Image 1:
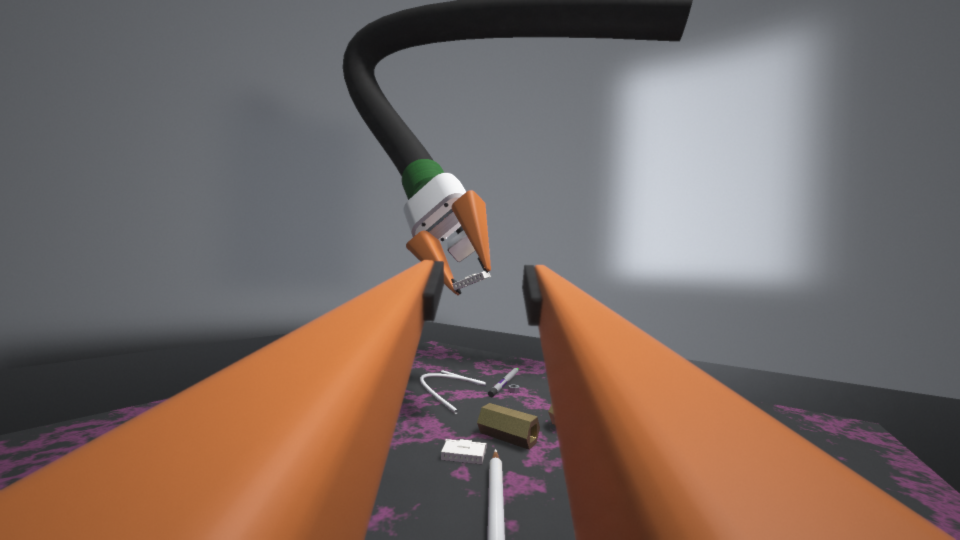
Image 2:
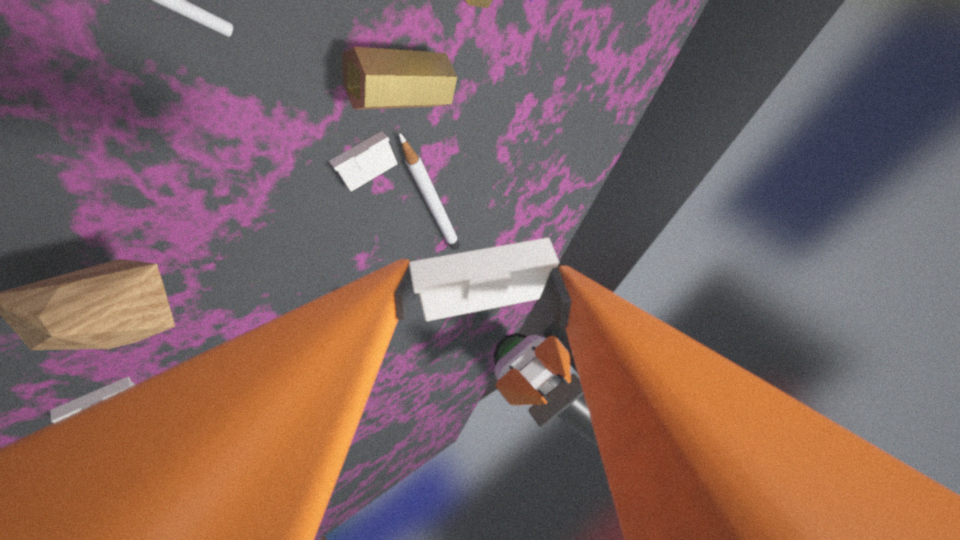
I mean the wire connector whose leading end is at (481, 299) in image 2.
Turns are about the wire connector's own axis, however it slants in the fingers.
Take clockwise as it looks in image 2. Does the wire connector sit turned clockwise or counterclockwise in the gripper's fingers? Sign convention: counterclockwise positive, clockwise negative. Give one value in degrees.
16

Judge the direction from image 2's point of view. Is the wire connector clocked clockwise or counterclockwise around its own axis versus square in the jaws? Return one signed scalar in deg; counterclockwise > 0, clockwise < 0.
16

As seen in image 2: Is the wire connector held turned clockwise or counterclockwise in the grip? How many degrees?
16° counterclockwise

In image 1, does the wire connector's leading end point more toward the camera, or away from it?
Toward

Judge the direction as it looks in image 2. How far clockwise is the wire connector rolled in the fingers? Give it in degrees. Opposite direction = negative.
-16
